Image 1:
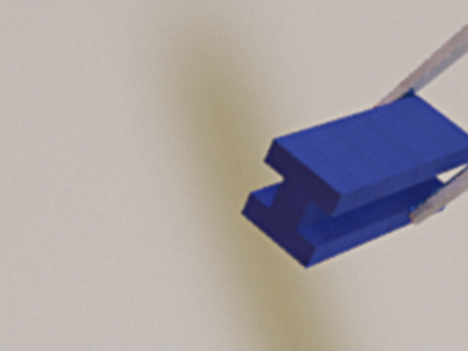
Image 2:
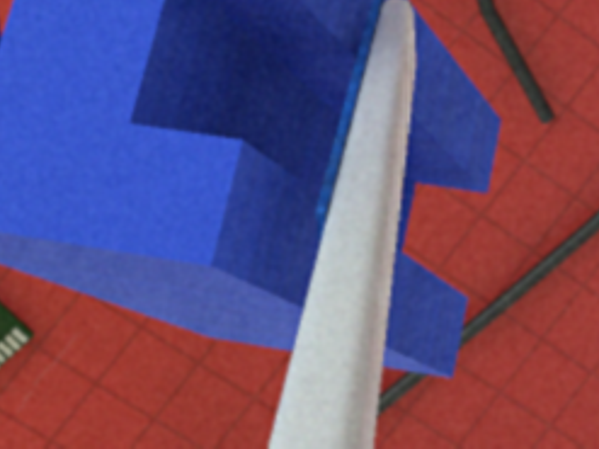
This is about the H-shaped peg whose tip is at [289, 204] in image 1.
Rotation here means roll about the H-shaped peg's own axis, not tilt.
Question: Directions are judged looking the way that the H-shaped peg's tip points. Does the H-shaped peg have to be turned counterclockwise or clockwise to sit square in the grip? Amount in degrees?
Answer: counterclockwise, 8°

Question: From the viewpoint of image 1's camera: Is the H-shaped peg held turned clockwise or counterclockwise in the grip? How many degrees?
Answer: counterclockwise, 8°

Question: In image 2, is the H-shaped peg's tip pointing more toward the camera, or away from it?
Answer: away
